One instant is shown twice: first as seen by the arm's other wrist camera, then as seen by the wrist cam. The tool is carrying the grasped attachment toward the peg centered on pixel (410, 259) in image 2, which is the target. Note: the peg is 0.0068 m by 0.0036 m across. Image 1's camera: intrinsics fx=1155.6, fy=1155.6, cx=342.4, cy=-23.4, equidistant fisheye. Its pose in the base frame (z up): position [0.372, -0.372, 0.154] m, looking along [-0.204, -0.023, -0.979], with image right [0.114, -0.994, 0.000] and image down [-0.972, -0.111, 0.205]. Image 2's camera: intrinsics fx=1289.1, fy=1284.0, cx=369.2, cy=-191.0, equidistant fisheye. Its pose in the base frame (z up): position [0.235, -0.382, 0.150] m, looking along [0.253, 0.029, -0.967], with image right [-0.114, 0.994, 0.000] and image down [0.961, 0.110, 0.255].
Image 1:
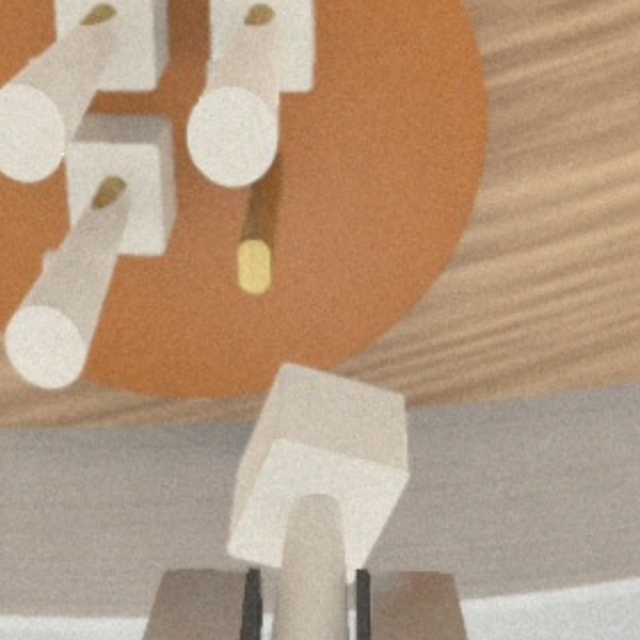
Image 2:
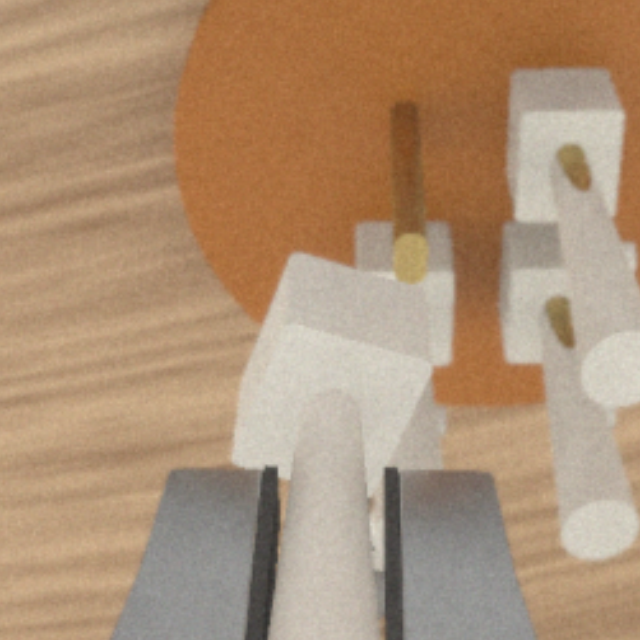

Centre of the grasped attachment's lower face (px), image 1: (318, 435)
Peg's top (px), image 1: (254, 266)
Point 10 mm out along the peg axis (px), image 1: (247, 308)
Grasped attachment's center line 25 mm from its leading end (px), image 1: (310, 625)
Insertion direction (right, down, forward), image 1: [0.00, -0.21, 0.98]
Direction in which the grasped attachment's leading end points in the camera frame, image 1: [0.01, -0.28, 0.96]
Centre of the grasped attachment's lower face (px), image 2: (331, 338)
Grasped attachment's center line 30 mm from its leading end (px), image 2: (325, 570)
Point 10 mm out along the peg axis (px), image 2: (413, 315)
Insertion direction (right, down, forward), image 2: [0.00, -0.26, 0.97]
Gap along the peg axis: 23 mm
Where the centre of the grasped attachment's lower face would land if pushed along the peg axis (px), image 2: (337, 202)
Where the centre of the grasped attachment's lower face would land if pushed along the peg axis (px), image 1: (322, 323)

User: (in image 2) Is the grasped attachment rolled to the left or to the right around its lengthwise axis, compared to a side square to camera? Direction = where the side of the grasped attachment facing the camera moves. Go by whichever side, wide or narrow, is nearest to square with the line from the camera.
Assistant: Right

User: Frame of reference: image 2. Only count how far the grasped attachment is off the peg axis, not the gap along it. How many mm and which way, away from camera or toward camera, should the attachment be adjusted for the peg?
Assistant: 7 mm away from the camera.

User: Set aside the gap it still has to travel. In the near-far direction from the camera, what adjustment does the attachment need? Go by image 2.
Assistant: Move it farther from the camera.

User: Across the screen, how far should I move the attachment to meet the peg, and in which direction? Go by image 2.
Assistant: 8 mm to the right

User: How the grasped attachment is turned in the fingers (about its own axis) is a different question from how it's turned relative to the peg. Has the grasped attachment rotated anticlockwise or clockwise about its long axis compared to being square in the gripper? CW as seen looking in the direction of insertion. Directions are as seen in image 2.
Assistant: Clockwise

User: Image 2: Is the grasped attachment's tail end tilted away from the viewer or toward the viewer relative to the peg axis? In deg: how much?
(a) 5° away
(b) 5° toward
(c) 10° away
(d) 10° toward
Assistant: b

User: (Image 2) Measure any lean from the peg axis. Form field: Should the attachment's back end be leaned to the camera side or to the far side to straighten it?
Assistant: The back end should be leaned 5° to the far side.

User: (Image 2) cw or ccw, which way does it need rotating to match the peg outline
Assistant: ccw

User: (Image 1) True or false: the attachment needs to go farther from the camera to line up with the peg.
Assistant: False

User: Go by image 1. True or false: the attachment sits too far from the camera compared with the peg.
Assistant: True
